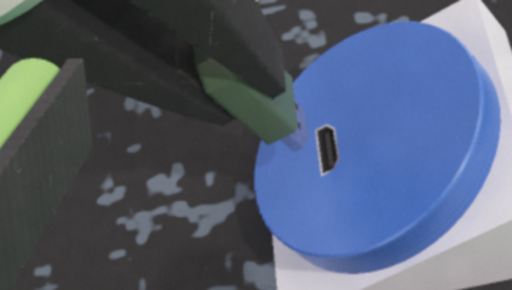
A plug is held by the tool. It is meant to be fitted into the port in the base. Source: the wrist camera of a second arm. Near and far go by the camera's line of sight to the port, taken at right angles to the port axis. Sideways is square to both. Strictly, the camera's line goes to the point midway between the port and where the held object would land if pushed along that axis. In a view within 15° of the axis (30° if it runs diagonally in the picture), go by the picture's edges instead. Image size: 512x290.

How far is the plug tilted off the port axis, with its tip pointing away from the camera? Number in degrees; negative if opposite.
2

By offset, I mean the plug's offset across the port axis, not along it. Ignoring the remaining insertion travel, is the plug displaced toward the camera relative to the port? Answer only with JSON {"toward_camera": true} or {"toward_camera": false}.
{"toward_camera": false}

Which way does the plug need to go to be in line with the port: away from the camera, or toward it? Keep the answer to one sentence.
It needs to go toward the camera.

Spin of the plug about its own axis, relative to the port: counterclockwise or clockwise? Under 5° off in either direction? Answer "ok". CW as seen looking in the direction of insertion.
ok
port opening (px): [327, 148]
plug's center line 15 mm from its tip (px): [266, 98]
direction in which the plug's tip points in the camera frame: [0.49, 0.54, 0.68]
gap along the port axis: 8.4 mm
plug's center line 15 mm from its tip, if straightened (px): [265, 98]
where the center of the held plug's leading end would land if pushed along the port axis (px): [317, 143]
